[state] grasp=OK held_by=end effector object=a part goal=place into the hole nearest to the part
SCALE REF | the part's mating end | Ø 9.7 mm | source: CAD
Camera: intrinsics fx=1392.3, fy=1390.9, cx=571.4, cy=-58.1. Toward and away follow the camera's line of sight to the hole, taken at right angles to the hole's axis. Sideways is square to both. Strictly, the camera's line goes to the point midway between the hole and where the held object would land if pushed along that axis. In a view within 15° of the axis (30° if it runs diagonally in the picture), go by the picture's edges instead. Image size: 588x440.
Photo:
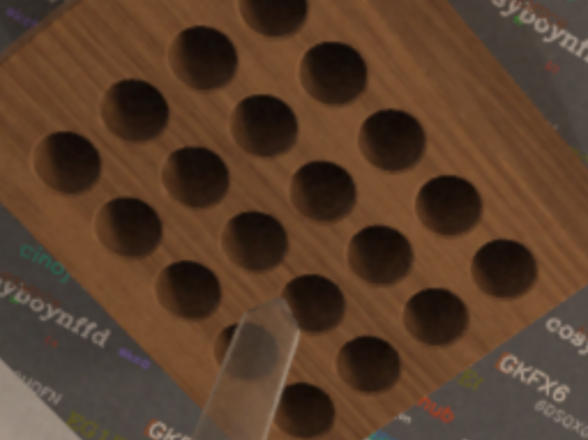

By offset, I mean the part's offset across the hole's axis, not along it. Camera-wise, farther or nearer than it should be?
Farther
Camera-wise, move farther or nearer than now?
Nearer
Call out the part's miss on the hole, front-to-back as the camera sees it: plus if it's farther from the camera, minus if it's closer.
+1.5 mm
